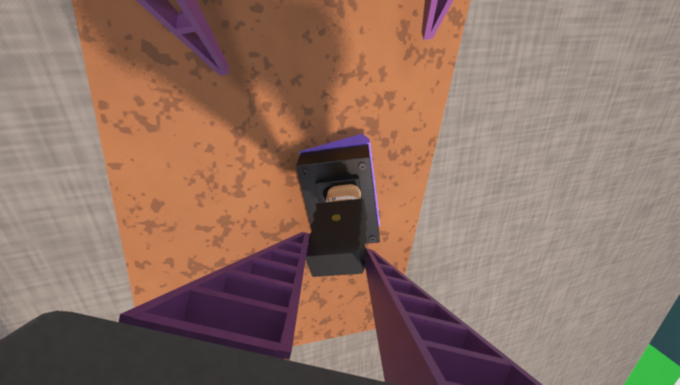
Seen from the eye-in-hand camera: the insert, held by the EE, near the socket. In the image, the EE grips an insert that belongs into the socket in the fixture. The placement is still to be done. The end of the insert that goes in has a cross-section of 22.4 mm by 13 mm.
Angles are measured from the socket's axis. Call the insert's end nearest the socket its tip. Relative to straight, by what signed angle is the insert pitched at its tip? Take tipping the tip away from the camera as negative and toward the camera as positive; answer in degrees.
+5°
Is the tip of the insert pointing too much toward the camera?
Yes
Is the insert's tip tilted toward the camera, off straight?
Yes.
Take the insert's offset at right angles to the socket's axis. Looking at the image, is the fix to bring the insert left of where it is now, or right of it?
The fix is to bring it left.
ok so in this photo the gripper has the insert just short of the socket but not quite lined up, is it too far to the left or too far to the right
too far to the right
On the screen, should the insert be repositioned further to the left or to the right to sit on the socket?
It should be repositioned further to the left.
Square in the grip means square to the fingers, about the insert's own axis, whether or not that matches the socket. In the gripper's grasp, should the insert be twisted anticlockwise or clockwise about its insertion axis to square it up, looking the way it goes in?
Clockwise
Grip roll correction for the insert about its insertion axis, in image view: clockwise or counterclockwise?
clockwise
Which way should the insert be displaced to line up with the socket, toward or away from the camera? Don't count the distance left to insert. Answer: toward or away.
away
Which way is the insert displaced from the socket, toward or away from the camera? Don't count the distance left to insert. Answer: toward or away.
toward
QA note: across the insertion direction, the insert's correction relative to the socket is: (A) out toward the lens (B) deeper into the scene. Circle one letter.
B
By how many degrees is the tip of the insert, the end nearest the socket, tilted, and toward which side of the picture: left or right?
2° to the right
